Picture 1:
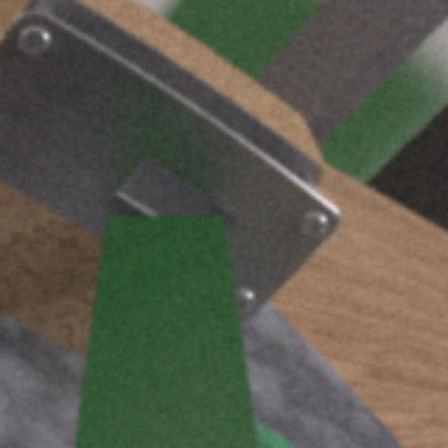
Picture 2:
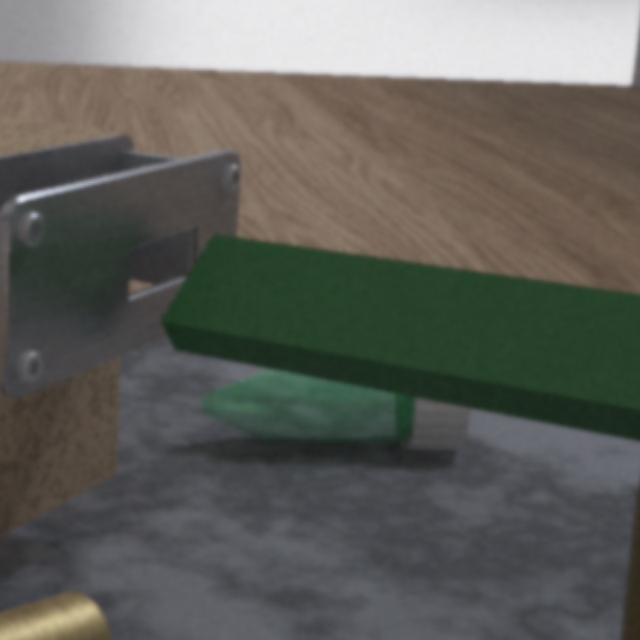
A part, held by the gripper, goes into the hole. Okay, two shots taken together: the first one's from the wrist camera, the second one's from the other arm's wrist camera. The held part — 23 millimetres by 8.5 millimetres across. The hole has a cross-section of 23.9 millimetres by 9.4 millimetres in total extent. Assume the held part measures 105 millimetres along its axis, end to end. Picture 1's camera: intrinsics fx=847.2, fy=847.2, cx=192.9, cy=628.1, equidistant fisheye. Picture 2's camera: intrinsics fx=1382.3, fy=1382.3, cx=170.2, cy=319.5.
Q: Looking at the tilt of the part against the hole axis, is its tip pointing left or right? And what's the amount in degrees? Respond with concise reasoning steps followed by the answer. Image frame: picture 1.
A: Tip at [165, 232]
50 mm back along its center line: [165, 360]
If it were straight, that would be at [167, 372]
The difference has a component of 0.9 px left
At about 6.55 px/mm, that's 0.9 / 6.55 = 0.1 mm
Its back end leans asin(0.1 / 50) = 0° that way
Final answer: 0°

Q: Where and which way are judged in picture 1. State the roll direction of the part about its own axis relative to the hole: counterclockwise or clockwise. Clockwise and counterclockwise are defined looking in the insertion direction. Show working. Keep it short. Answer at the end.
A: Across its tip, its midline runs from [113, 233] to [216, 232]
Matched to the hole, that would run from [122, 205] to [206, 259]
So it's rolled about 36° counterclockwise
Final answer: counterclockwise

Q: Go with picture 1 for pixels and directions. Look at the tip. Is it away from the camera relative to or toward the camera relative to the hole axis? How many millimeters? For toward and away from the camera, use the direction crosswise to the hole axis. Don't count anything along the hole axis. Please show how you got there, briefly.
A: Picture 1: tip at [165, 232], hole at [180, 206]
Picture 2: tip at [189, 290], hole at [164, 262]
Let g be the gap along the axis, d the offset away from picture 1's camera, and s the offset to the right in picture 1
s ≈ -3.3 mm
In picture 1 it looks 5.2 mm out along the axis: 0.41 g + 0.91 d + 0.02 s = 5.2
In picture 2 it looks 5.6 mm out along the axis: 0.86 g + 0.41 d + 0.3 s = 5.6
Solving: g = 6.2 mm, d = 3.0 mm
Final answer: away, 3.0 mm

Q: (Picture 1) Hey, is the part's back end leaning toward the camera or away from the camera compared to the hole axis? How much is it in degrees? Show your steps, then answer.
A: If it were straight, the part would be seen about 26° from end-on
It's seen about 23° from end-on
Its back end leans 26 - 23 = 3° toward the camera, so its tip points away from the camera
Final answer: toward, 3°

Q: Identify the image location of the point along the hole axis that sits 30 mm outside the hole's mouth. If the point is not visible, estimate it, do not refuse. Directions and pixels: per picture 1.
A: [184, 274]

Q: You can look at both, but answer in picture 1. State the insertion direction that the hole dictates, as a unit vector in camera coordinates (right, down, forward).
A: [-0.03, -0.79, 0.61]

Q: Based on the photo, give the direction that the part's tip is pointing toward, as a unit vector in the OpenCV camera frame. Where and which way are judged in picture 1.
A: [-0.03, -0.77, 0.64]

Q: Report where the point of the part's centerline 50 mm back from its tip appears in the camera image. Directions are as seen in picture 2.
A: [431, 331]

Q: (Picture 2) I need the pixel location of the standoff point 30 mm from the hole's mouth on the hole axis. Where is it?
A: [302, 288]

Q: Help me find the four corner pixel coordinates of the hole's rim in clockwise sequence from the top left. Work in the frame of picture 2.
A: [131, 249], [196, 229], [194, 274], [130, 297]

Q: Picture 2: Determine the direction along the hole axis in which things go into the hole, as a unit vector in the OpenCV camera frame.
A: [-0.85, -0.18, 0.50]

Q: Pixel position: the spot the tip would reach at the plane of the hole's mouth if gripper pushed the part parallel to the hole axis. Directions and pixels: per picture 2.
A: [161, 285]

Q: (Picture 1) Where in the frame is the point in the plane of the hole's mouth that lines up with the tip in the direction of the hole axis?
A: [165, 220]
